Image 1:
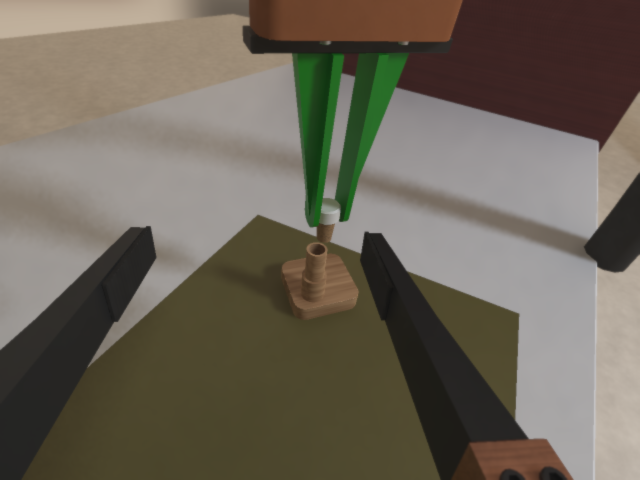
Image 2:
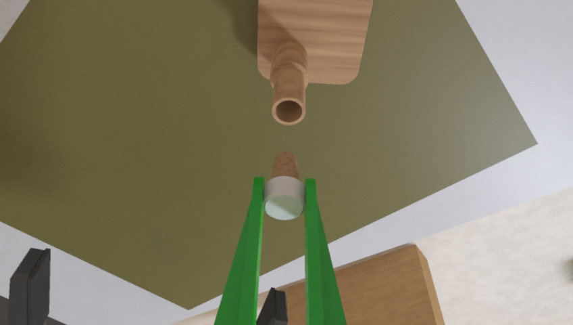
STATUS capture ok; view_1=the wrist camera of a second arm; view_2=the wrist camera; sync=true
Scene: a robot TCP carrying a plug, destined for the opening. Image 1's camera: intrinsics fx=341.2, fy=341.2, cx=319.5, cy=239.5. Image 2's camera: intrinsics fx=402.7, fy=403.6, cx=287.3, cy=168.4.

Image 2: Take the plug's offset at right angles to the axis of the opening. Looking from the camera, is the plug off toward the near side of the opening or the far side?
Far side
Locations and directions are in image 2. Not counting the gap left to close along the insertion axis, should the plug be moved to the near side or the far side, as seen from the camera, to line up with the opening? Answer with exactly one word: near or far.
near
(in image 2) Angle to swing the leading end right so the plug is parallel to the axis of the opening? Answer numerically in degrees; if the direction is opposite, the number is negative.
0
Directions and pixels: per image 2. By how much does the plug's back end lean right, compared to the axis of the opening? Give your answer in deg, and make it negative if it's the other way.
0
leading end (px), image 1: (324,237)
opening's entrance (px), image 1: (317,249)
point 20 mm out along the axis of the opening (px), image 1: (319,226)
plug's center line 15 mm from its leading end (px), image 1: (326,219)
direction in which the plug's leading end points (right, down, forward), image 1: [-0.08, 0.75, 0.66]
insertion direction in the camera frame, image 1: [-0.08, 0.75, 0.65]
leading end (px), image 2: (285,160)
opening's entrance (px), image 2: (288,111)
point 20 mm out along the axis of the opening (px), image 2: (288,141)
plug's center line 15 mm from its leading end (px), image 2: (284,186)
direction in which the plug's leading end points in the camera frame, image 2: [0.02, -0.70, 0.72]
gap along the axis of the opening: 19 mm
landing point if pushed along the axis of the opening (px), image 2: (286,130)
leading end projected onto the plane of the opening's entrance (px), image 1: (321,259)
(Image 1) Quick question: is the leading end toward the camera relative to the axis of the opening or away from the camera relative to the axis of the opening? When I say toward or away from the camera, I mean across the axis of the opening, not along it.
toward
